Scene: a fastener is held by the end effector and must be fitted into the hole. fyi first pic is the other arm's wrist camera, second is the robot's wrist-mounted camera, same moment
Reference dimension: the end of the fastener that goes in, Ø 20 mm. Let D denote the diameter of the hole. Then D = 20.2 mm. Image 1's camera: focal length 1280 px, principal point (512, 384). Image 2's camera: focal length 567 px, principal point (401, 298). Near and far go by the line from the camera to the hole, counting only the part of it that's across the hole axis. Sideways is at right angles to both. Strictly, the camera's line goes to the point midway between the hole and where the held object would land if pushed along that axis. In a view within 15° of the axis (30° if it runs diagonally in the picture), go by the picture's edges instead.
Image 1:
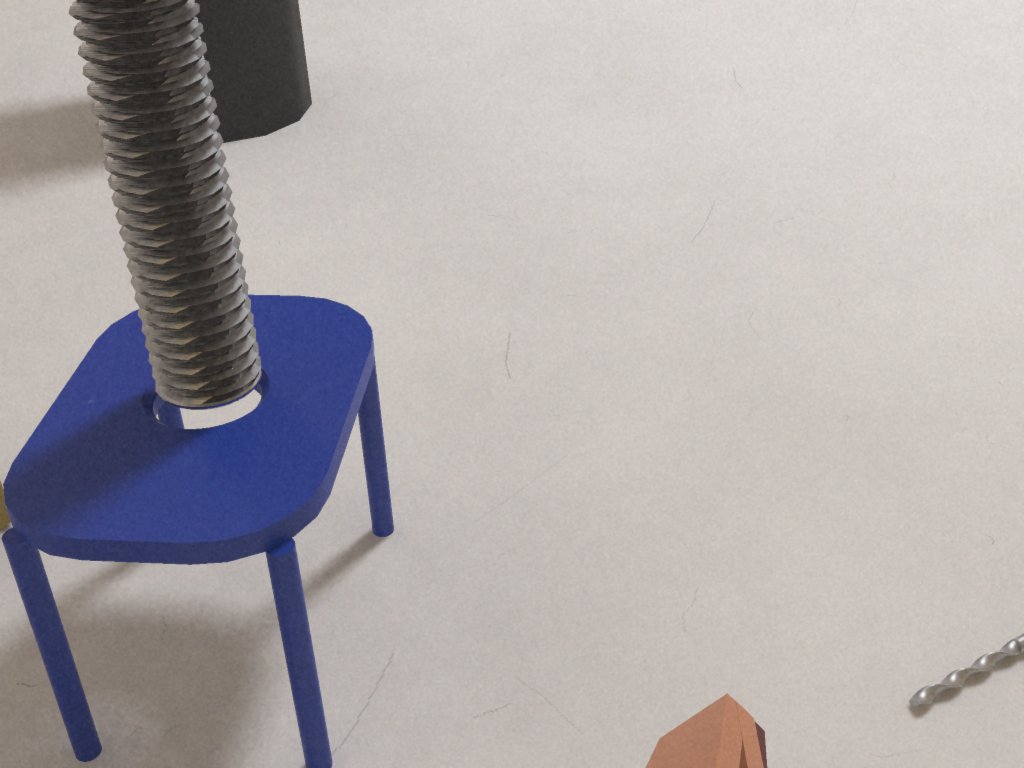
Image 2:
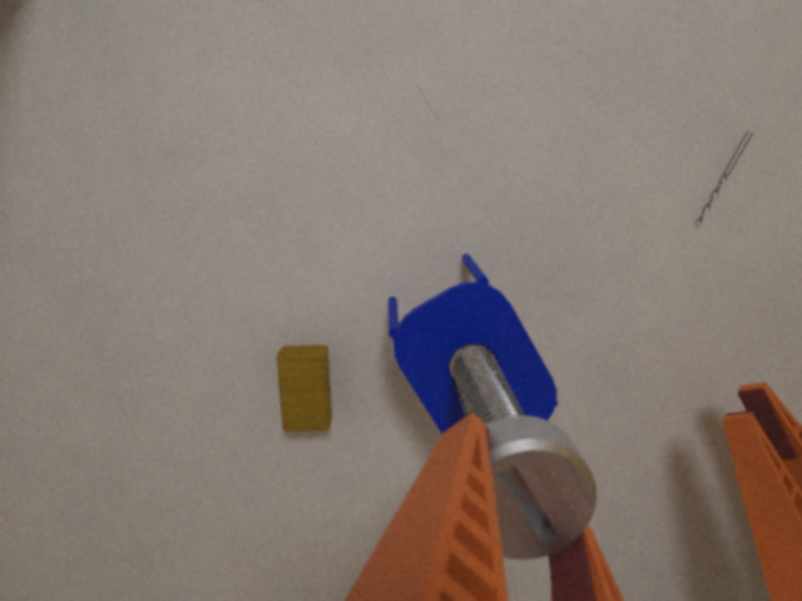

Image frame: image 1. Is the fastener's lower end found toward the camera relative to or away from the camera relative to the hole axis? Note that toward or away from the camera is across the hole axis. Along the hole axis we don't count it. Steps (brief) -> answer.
Image 1: tip at (210, 382), hole at (206, 391)
Image 2: tip at (473, 366), hole at (473, 367)
Let g be the gap along the axis, d the offset away from image 1's camera, and s the offset to the right in image 1
s ≈ 1.1 mm
In image 1 it looks 1.6 mm out along the axis: 0.84 g + 0.54 d = 1.6
In image 2 it looks -0.5 mm out along the axis: 0.4 g - 0.78 d - 0.48 s = -0.5
Solving: g = 1.4 mm, d = 0.7 mm
=> away
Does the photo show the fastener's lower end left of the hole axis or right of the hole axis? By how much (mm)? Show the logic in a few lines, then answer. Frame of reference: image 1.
Tip at (210, 382), hole at (206, 391)
Gap along the axis ≈ 1.5 mm
Pushed straight in, it lands at (211, 388)
Its miss has a component of 5.8 px right
Scale that way ≈ 5.48 px/mm
Offset = 5.8 / 5.48 = 1.1 mm
=> right, 1.1 mm
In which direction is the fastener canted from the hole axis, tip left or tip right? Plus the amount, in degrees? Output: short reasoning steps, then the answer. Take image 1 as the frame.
Tip at (210, 382)
50 mm back along its center line: (159, 131)
If it were straight, that would be at (159, 131)
The difference has a component of 0.1 px left
At about 6.22 px/mm, that's 0.1 / 6.22 = 0.0 mm
Its rear end leans asin(0.0 / 50) = 0° that way
=> 0°
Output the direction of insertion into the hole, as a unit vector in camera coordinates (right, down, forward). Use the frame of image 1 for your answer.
[0.03, 0.83, 0.56]
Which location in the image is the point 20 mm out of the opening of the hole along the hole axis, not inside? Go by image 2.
(480, 386)
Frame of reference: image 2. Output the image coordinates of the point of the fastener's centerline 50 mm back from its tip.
(495, 419)
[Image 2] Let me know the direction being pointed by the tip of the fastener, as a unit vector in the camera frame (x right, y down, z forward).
[-0.03, -0.26, 0.96]
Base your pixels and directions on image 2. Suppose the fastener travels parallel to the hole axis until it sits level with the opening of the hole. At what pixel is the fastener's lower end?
(473, 365)
